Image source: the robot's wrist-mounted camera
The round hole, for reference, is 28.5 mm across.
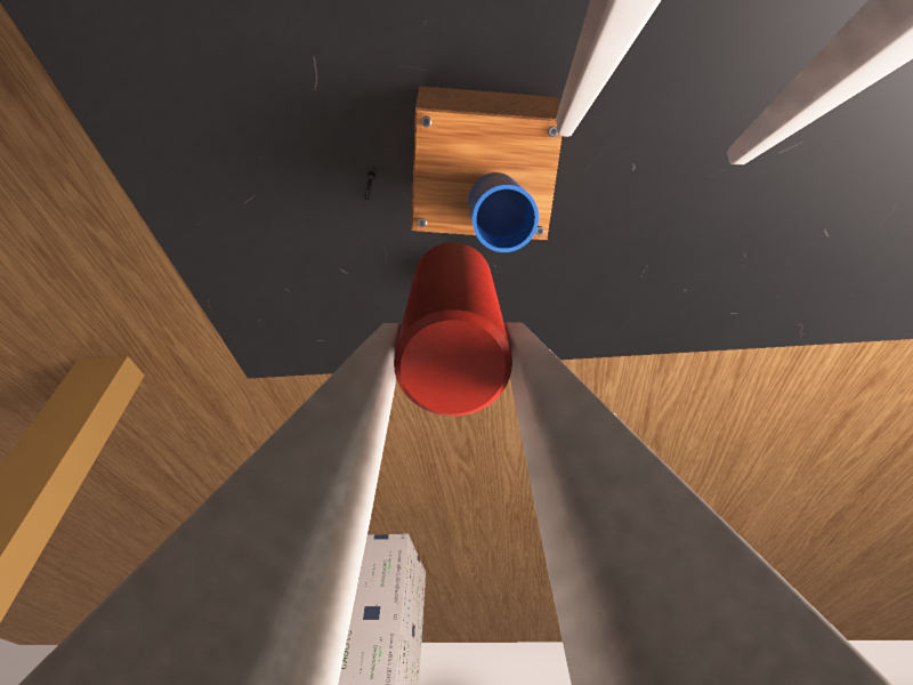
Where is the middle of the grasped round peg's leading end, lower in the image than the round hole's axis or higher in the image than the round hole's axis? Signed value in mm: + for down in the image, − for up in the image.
9.5
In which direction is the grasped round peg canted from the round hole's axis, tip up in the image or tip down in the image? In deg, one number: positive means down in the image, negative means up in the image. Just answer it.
0
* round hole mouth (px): [505, 219]
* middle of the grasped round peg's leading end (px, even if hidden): [452, 279]
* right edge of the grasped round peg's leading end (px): [485, 279]
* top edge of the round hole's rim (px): [506, 189]
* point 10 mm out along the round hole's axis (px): [507, 223]
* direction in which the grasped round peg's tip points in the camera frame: [-0.01, -0.40, 0.91]
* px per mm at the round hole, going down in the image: 2.1
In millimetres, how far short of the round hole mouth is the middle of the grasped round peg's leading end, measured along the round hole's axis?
Can't tell exactly from nearly end-on: about 61 to 87 mm. A look from the side would help.
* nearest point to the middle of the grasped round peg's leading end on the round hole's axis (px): [524, 253]
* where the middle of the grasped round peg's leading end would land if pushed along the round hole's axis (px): [452, 239]
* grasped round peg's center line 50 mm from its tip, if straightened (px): [452, 331]
